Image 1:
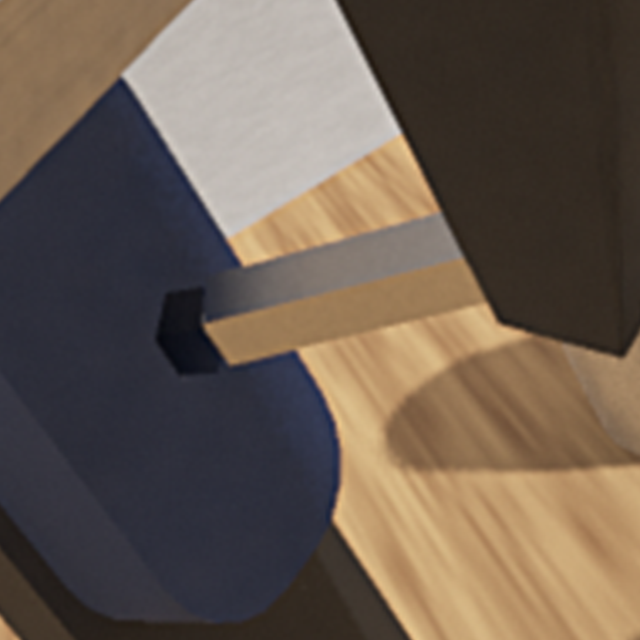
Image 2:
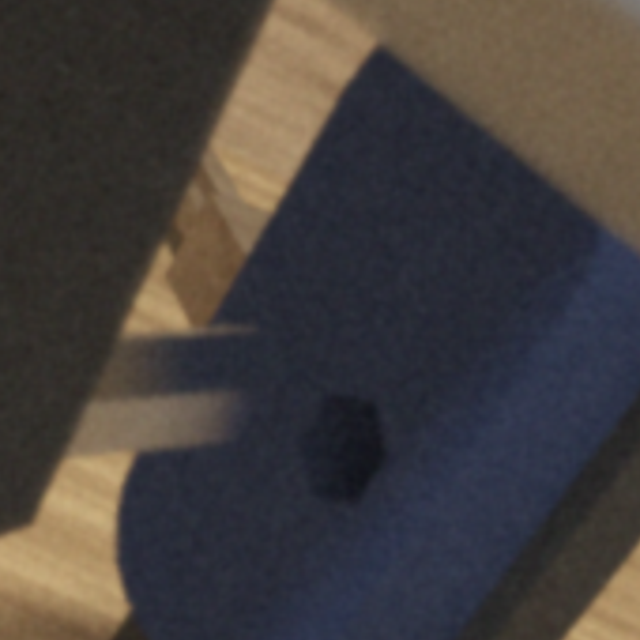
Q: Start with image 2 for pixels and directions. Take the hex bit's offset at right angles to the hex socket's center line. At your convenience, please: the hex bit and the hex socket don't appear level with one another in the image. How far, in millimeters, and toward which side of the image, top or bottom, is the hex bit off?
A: Toward the top, 4.5 mm
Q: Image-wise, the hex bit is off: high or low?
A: High
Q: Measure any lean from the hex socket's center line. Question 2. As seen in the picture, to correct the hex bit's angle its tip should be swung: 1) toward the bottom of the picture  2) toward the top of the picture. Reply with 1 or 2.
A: 1
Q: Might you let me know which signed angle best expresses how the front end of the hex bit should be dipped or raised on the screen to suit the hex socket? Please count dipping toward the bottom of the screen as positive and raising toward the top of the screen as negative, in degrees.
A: +6°
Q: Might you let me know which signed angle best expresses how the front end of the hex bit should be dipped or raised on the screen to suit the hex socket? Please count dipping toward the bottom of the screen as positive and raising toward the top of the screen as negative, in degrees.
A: +6°
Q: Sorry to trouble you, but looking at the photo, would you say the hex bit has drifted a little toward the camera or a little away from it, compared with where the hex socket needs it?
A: away
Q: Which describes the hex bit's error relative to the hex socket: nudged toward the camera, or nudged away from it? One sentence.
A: It's nudged away from the camera.
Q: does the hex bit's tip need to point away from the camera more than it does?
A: no
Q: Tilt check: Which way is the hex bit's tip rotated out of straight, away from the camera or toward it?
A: The tip is rotated 9° away from the camera.
